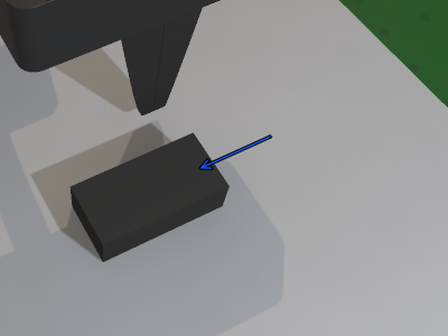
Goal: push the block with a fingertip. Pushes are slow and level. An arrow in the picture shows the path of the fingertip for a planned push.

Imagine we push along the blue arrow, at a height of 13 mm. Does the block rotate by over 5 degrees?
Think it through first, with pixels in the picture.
The push goes from (270, 136) to (201, 167).
In the picture, it goes mostly left.
The center of mass is at (148, 196). Projected to the push's height, it's at (149, 191).
The push's line passes through the center of mass.
Pushing left, through the center of mass, slides it with almost no turn.
Answer: No
